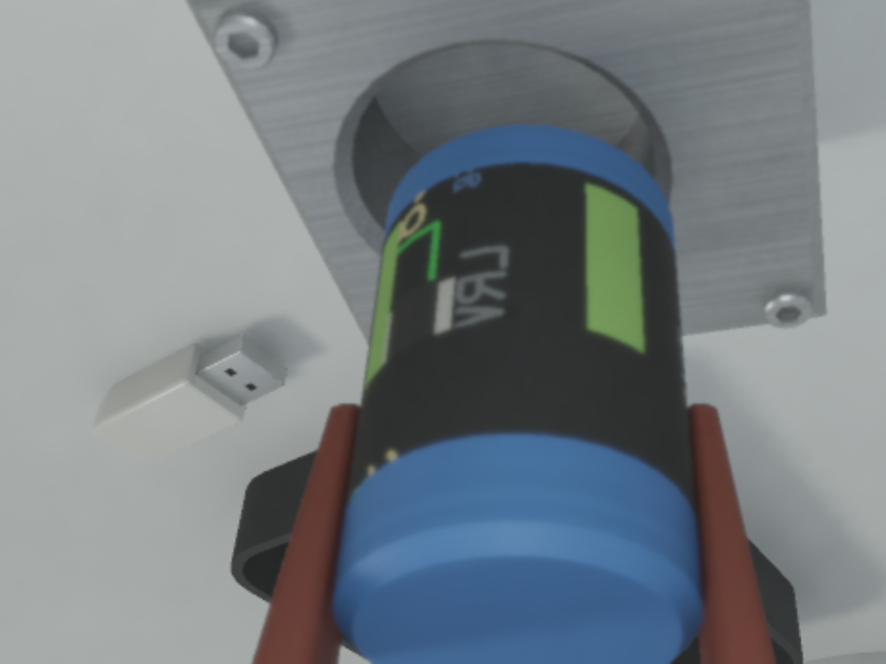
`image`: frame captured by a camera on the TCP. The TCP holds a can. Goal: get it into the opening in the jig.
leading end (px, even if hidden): (530, 229)
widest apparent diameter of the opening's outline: 306 px
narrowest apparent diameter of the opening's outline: 234 px
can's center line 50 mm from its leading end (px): (519, 596)
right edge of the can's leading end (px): (655, 235)
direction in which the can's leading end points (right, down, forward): [0.00, -0.80, 0.61]
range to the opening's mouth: 14.7 cm

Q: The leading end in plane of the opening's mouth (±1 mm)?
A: no
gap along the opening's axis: 6.8 mm
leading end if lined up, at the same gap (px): (501, 223)
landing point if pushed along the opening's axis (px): (532, 191)

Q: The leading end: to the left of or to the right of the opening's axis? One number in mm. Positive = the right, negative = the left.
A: +3.5

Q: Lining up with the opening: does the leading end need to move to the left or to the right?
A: left

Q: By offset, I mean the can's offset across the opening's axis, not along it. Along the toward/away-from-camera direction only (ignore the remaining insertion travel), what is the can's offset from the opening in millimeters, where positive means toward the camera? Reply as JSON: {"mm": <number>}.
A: {"mm": -0.7}

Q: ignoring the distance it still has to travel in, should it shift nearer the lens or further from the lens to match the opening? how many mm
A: nearer the lens, 0.7 mm
